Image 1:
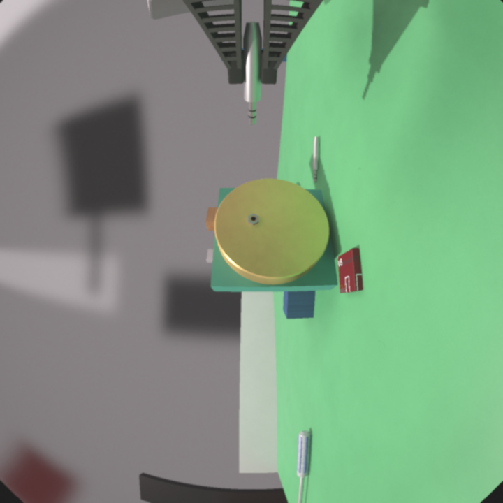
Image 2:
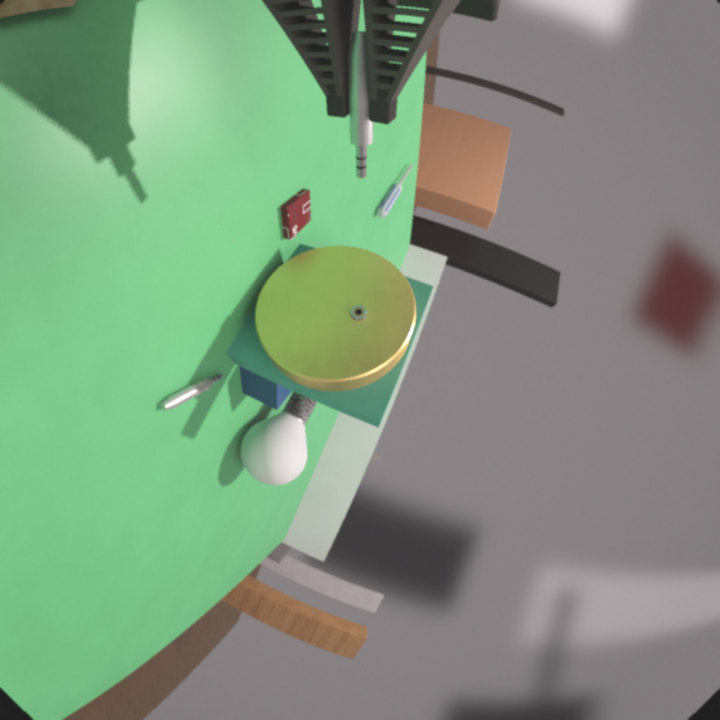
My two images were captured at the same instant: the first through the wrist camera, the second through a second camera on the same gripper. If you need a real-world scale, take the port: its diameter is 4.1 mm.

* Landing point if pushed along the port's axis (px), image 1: (251, 218)
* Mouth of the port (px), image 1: (253, 218)
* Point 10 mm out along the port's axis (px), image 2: (358, 301)
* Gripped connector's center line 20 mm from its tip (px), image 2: (361, 124)
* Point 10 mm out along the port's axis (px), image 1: (253, 211)
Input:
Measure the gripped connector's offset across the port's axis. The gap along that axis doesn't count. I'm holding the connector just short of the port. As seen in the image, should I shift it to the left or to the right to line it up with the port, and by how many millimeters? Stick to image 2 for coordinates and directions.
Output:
To the left, 1 mm
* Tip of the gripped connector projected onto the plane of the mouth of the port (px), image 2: (360, 312)
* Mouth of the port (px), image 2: (358, 312)
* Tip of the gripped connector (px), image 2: (361, 176)
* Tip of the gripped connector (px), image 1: (252, 123)
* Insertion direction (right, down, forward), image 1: [0.00, 0.44, 0.90]
